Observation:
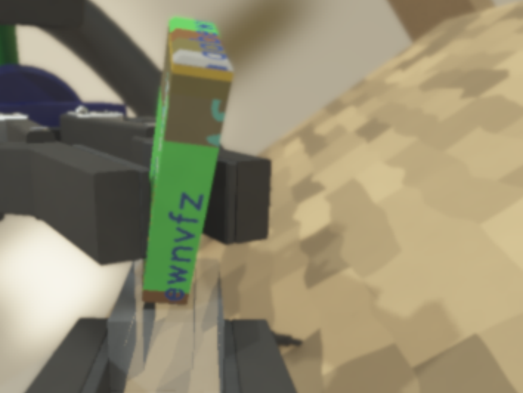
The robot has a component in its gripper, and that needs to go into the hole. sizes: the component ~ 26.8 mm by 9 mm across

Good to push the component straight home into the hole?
Not yet. Swing the component's tail end 8° to the left and 19° away from the viewer, pivoting on its tip. Roll it 6° clockwise, as seen from its tail end. Move the component 2 mm to the right and 1 mm away from the viewer. Then push it straight in.
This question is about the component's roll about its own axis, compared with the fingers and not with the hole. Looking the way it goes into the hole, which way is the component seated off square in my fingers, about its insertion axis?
Clockwise
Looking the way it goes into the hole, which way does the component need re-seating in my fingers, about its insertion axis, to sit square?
Counterclockwise
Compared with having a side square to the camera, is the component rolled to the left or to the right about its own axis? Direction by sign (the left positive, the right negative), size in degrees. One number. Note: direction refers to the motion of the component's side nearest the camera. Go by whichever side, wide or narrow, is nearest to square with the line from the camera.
-6
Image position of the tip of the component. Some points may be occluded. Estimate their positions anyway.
(162, 265)
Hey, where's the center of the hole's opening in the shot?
(171, 284)
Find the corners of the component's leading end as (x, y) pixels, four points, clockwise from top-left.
(147, 232), (176, 235), (181, 304), (145, 302)
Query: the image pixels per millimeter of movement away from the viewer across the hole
1.6
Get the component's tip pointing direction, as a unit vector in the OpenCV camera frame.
[-0.16, 0.80, 0.58]
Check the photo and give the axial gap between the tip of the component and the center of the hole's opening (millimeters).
5 mm
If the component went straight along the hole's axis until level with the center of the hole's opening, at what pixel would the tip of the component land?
(163, 285)
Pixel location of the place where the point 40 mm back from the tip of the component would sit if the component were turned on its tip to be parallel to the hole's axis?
(159, 71)
